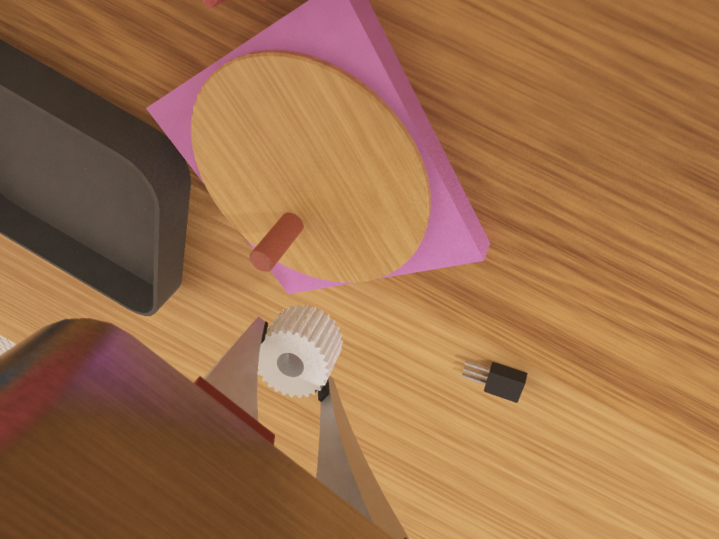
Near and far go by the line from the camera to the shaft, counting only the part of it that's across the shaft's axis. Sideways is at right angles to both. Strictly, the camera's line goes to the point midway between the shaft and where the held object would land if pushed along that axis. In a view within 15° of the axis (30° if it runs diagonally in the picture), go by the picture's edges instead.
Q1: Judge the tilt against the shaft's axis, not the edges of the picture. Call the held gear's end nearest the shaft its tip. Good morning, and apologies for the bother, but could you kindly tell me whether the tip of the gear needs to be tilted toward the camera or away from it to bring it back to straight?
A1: Toward
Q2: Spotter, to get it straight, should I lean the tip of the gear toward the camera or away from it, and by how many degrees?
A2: Toward the camera, 22°
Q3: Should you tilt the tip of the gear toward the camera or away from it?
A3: toward
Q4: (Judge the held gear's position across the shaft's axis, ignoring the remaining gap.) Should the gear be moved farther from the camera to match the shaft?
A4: No
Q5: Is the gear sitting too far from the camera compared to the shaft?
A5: Yes
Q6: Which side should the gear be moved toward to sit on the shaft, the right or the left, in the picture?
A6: left
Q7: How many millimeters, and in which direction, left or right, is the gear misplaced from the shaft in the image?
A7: 30.4 mm, right
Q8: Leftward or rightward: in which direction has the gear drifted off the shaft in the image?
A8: Rightward
